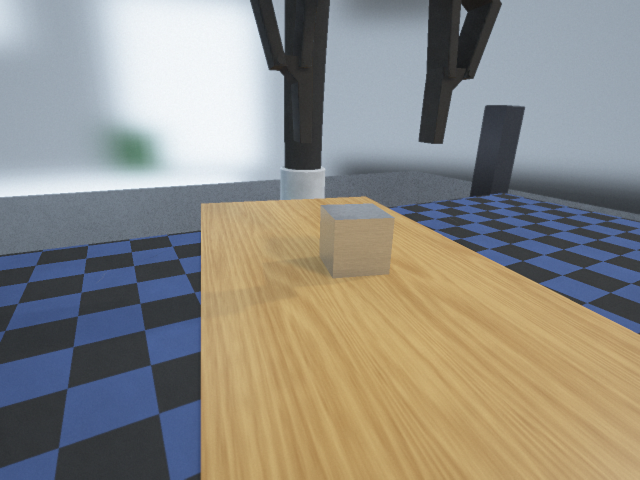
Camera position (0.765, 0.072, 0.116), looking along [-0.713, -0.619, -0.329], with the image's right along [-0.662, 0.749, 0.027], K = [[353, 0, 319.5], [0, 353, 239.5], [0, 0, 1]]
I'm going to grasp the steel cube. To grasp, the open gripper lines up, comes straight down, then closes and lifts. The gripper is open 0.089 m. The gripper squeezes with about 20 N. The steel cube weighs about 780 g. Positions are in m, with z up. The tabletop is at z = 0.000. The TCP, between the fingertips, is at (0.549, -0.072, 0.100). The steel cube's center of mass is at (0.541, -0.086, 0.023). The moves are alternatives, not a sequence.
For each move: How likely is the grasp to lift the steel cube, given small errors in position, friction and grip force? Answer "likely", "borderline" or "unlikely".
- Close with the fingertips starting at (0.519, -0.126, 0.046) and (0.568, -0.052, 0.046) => borderline
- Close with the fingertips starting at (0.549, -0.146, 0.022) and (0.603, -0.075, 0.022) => unlikely
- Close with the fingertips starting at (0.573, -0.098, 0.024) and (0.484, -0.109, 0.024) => unlikely
